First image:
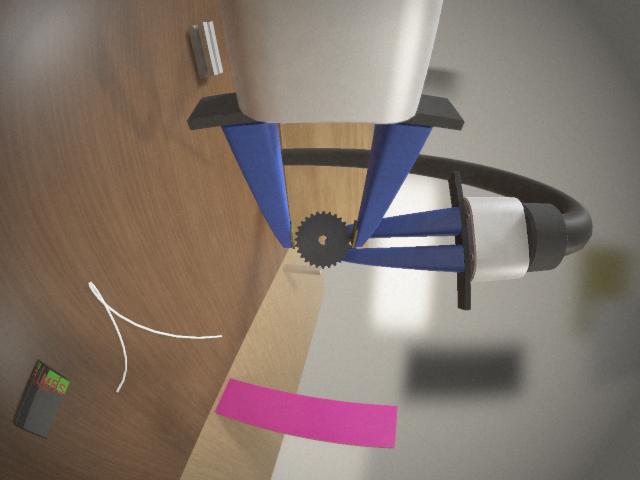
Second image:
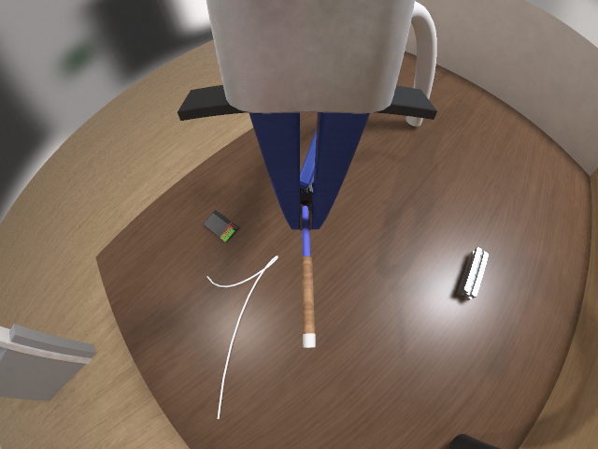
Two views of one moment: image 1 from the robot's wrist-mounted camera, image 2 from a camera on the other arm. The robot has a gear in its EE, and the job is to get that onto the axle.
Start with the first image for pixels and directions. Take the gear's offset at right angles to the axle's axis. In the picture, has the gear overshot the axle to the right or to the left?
It has overshot to the left.
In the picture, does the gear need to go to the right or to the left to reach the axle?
It needs to go to the right.
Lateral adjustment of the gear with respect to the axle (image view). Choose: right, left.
Right
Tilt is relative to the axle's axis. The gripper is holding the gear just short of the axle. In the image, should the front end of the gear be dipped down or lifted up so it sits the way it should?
down
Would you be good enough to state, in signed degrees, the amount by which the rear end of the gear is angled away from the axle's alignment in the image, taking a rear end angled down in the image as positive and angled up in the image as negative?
+7°
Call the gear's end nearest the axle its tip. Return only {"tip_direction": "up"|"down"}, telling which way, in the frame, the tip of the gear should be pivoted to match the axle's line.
{"tip_direction": "down"}
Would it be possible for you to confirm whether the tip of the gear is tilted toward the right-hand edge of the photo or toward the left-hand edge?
It is tilted toward the left-hand edge.
